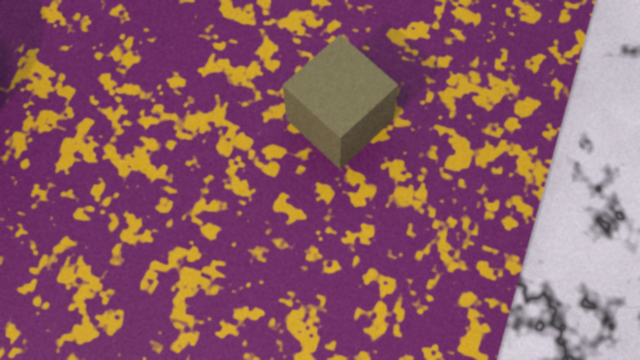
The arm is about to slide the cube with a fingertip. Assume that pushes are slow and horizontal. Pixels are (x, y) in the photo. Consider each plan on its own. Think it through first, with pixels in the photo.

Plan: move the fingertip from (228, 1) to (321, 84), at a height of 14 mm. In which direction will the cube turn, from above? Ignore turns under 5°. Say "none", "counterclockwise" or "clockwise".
Center of mass: (340, 103)
The line of the push goes through the center of mass.
That leaves almost no lever to turn it.
Answer: none

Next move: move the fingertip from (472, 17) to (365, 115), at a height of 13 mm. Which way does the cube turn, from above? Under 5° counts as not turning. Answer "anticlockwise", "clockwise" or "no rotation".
Center of mass: (340, 103)
Looking along the push, its line passes 9 mm left of the center of mass.
Pushing on the left turns it clockwise.
Answer: clockwise

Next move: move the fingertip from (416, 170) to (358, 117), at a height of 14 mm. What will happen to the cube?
Center of mass: (340, 103)
The line of the push goes through the center of mass.
That leaves almost no lever to turn it.
Answer: It slides along with almost no turn.
